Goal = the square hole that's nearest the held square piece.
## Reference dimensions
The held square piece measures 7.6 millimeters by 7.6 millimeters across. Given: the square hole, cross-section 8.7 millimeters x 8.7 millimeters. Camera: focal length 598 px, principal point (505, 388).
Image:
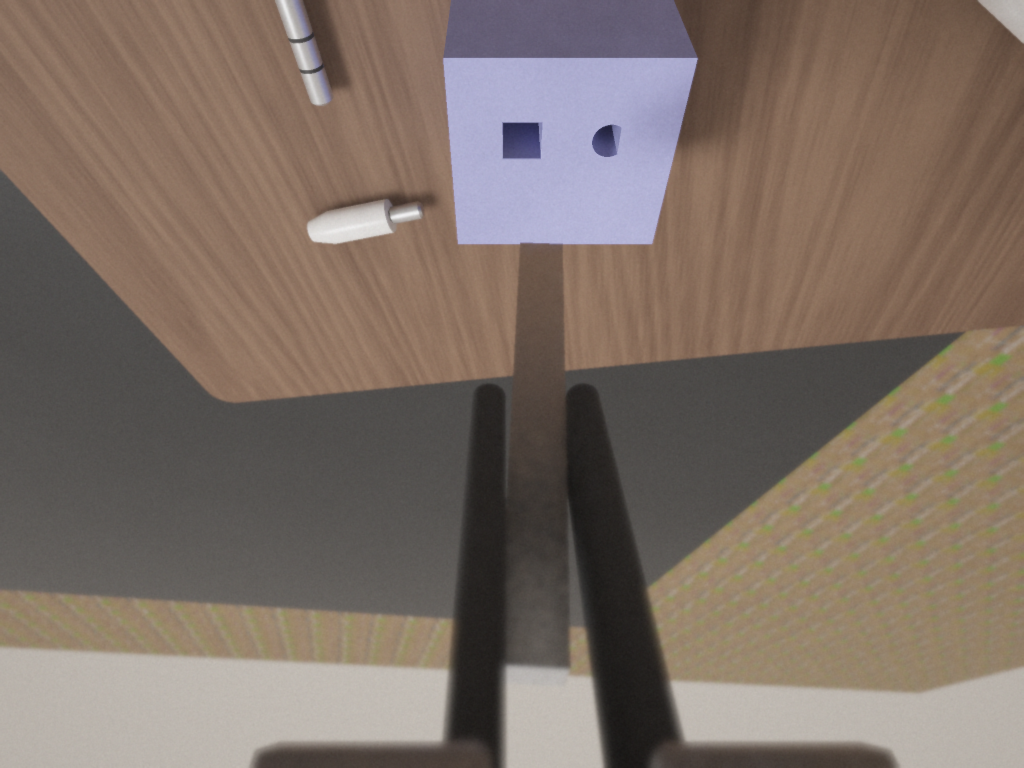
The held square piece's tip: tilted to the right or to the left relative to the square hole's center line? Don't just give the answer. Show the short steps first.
Tip at (540, 259)
50 mm back along its center line: (535, 505)
If it were straight, that would be at (553, 510)
The difference has a component of 17.4 px to the left
At about 7.56 px/mm, that's 17.4 / 7.56 = 2.3 mm
Its tail end leans asin(2.3 / 50) = 3° that way, so its tip points to the right
So: right
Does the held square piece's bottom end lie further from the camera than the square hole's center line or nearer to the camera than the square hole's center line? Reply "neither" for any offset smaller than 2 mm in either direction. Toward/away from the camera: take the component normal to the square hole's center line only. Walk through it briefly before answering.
Tip at (540, 259), square hole at (522, 141)
Gap along the axis ≈ 40.1 mm
Pushed straight in, it lands at (534, 139)
Its miss has a component of 0.9 px nearer to the camera
Scale that way ≈ 4.16 px/mm
Offset = 0.9 / 4.16 = 0.2 mm
So: neither
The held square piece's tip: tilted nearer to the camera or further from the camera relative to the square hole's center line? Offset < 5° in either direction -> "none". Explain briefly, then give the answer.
Tip at (540, 259)
50 mm back along its center line: (535, 505)
If it were straight, that would be at (553, 510)
The difference has a component of 4.7 px nearer to the camera
At about 3.33 px/mm, that's 4.7 / 3.33 = 1.4 mm
Its tail end leans asin(1.4 / 50) = 2° that way, so its tip points further from the camera
So: none
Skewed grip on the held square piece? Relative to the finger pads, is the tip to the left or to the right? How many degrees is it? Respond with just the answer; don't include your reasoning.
3° right
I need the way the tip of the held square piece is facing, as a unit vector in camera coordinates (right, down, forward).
[0.05, -0.78, 0.62]
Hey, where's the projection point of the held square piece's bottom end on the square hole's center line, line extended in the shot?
(525, 260)
